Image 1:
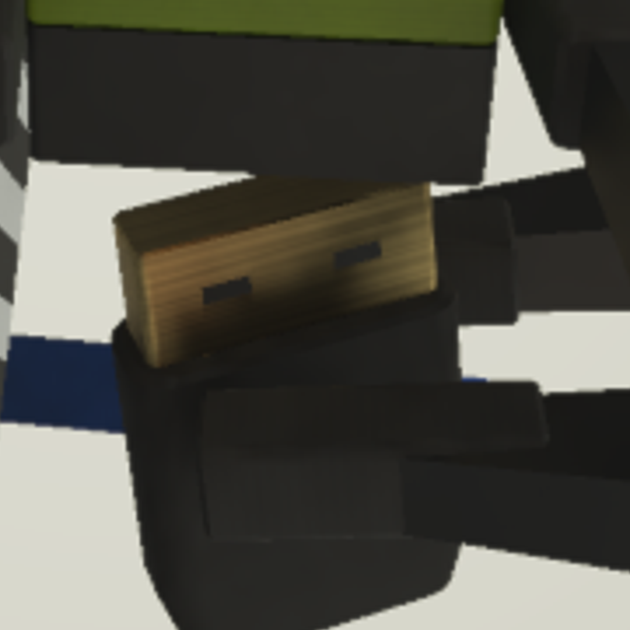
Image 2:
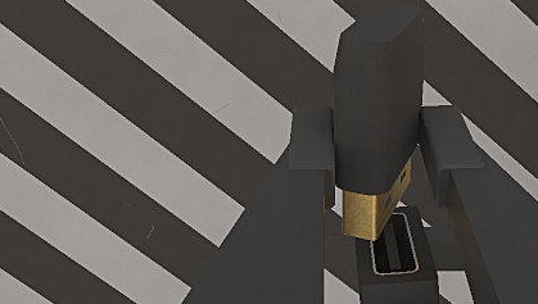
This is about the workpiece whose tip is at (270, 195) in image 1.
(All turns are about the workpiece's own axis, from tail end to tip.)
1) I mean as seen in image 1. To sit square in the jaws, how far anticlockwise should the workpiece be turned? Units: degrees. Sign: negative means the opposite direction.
-22
